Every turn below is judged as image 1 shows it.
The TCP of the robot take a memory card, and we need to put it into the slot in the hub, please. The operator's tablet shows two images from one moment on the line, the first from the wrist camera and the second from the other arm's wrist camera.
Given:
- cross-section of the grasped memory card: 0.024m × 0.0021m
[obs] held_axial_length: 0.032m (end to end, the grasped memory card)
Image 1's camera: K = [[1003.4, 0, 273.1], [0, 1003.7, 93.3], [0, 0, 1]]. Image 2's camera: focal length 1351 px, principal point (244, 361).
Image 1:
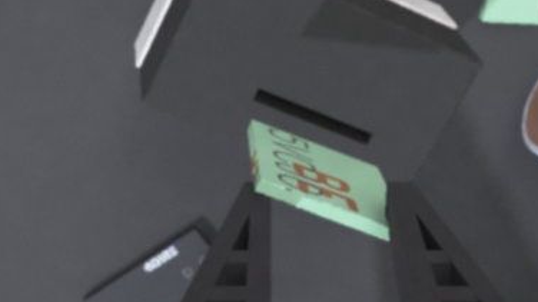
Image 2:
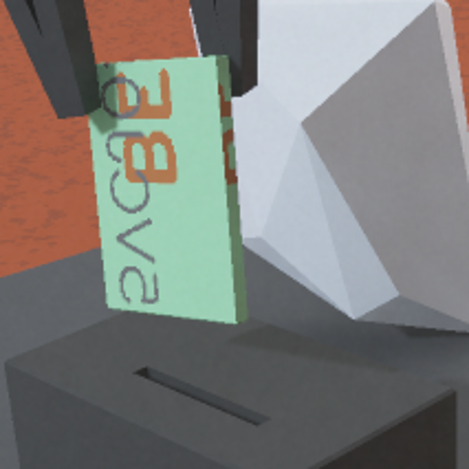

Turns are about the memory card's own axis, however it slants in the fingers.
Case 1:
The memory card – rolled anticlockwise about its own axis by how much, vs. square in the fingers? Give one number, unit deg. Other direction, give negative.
-22
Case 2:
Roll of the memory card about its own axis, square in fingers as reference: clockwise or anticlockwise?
clockwise
